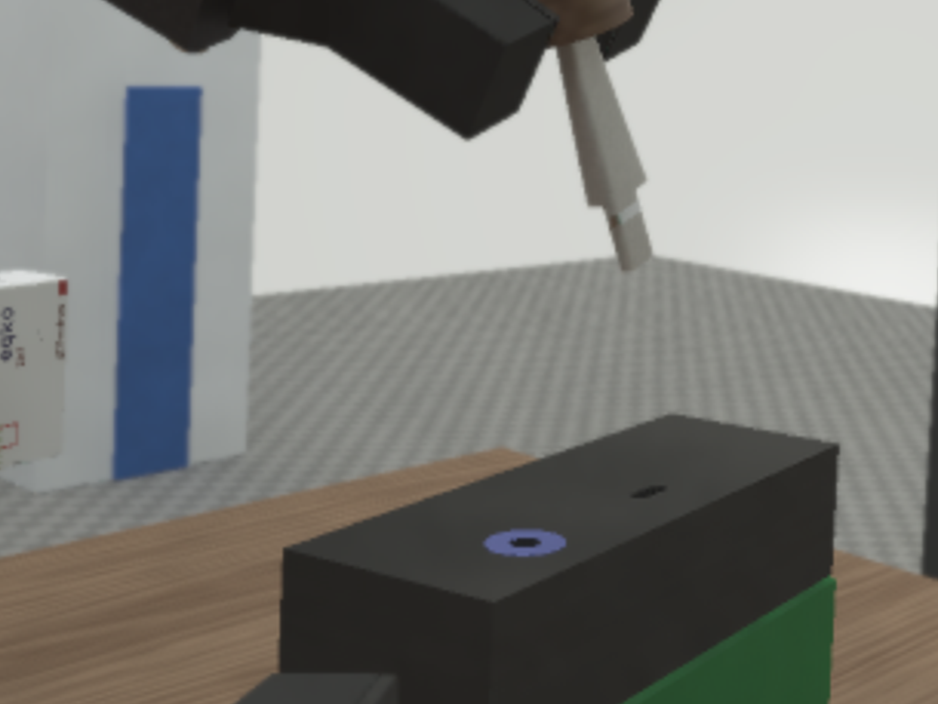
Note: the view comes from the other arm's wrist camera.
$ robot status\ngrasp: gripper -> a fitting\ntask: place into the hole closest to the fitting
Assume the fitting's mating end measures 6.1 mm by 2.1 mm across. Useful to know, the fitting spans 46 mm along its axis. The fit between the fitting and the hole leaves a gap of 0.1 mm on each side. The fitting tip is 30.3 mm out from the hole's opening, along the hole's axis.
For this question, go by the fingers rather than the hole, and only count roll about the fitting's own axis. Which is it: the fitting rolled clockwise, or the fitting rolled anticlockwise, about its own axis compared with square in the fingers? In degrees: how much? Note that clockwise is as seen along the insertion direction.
Can't tell exactly from this view: probably between 24° clockwise and 6° anticlockwise. A closer look or another angle would help.

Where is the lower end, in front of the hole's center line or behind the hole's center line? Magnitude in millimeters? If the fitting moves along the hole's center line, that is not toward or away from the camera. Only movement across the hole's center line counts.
2 mm in front

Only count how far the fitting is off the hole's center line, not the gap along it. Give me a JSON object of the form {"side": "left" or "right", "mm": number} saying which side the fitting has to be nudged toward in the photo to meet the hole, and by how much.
{"side": "right", "mm": 3}

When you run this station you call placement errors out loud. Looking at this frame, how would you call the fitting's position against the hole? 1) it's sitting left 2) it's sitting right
1

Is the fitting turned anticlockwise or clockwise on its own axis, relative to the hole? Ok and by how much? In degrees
Hard to tell from this view: somewhere between 7° clockwise and 24° anticlockwise. A closer look or another angle would help.

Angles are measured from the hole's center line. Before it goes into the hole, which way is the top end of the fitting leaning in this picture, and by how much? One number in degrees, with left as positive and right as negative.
17°

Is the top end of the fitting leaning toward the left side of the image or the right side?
Left side

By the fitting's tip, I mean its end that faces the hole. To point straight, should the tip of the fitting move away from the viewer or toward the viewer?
toward

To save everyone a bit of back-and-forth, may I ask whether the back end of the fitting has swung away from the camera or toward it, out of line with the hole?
Toward
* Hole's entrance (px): (648, 491)
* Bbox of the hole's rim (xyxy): [630, 485, 665, 497]
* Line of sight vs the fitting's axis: 71°
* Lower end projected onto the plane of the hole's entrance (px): (626, 494)
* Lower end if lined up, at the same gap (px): (659, 261)
